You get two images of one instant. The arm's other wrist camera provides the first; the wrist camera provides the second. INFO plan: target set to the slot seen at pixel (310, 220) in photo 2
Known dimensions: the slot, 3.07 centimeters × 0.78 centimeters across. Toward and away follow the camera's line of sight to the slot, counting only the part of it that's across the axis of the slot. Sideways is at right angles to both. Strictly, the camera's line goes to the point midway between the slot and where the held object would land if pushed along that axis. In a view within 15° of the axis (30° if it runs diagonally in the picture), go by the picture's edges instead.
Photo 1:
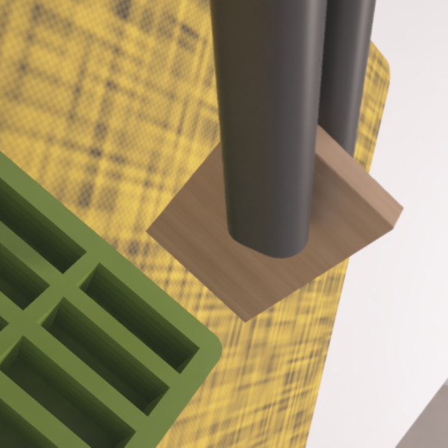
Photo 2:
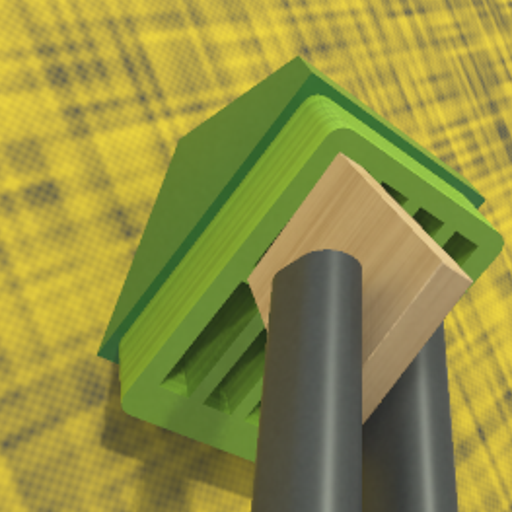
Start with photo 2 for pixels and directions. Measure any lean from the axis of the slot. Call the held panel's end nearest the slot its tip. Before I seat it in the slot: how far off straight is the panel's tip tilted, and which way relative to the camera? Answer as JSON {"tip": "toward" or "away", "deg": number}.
{"tip": "away", "deg": 5}
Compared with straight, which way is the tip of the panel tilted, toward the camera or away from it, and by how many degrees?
Away from the camera, 5°
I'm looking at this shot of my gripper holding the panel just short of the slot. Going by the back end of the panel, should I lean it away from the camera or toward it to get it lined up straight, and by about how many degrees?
Away from the camera, 5°
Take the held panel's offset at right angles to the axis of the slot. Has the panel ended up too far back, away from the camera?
No
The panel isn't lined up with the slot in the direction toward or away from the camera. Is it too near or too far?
Too near
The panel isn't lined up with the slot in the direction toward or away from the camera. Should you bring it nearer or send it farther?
Farther
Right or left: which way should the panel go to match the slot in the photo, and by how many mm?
Right, 1.3 mm
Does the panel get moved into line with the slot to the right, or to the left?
right
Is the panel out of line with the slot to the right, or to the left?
left
